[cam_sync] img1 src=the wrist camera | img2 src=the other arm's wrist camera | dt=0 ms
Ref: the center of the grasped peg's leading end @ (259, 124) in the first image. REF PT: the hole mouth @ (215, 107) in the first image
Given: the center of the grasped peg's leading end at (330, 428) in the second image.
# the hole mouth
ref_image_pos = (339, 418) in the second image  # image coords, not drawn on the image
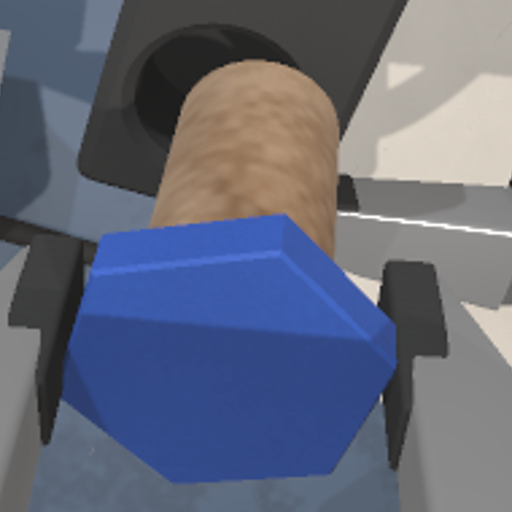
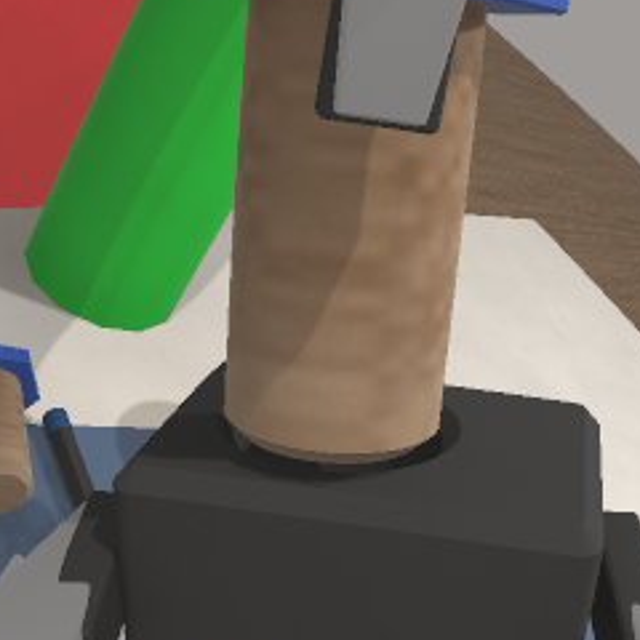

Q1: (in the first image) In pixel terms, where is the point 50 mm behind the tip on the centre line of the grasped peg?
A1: (226, 342)
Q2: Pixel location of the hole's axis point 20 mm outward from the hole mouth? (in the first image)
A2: (206, 182)
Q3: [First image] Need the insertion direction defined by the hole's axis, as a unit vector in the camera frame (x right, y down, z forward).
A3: [0.02, -0.70, 0.72]
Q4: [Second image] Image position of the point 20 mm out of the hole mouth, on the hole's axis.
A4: (348, 262)
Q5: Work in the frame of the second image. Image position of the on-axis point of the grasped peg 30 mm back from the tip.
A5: (352, 172)
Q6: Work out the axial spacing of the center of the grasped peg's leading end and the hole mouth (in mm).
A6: 2 mm
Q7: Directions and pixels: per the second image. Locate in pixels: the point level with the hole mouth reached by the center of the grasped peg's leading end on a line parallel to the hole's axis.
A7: (330, 442)
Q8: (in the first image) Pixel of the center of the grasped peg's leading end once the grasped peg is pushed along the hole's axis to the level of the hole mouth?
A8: (260, 118)
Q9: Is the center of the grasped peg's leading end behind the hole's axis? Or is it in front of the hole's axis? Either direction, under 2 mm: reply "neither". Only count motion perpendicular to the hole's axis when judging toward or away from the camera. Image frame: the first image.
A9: neither
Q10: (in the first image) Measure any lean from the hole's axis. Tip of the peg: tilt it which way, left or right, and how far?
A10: 3.1° to the left
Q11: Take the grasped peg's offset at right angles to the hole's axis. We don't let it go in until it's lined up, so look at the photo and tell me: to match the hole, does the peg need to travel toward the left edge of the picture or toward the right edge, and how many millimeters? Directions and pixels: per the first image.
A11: Toward the left edge, 7 mm
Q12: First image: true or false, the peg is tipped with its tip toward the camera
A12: false
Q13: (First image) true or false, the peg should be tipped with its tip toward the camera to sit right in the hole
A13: true
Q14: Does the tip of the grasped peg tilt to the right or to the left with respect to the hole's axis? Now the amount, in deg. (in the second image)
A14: left, 1.5°
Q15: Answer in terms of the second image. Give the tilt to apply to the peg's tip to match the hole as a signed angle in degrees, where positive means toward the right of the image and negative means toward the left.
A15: +1.5°
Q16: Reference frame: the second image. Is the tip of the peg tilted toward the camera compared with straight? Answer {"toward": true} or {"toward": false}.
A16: {"toward": true}
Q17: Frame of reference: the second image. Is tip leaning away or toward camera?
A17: toward
